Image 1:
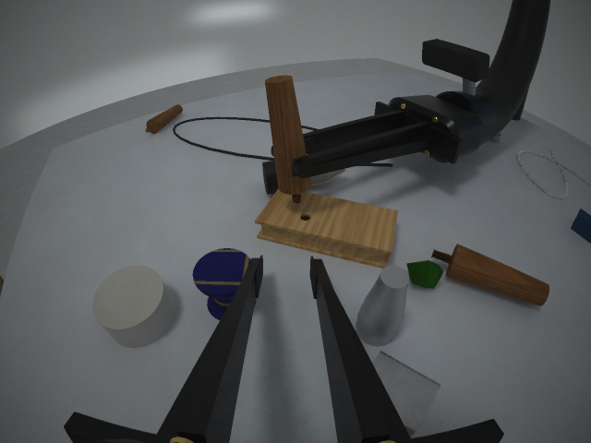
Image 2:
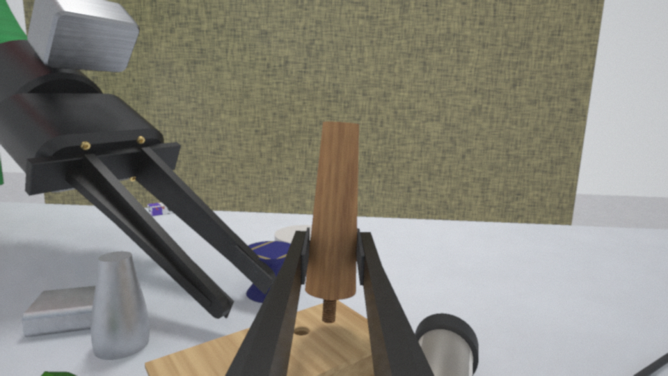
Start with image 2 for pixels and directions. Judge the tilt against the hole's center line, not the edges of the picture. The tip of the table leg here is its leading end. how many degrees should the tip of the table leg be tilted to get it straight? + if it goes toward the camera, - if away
-6°
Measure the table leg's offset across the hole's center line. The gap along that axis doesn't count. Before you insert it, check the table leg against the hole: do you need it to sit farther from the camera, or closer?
Farther
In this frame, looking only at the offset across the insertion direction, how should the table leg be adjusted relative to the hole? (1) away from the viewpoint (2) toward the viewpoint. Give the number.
1
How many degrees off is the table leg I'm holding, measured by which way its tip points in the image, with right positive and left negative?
-2°
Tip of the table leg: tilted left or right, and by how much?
Left by 2°
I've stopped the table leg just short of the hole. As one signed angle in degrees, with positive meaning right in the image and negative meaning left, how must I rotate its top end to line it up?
-2°
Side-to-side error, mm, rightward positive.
12 mm
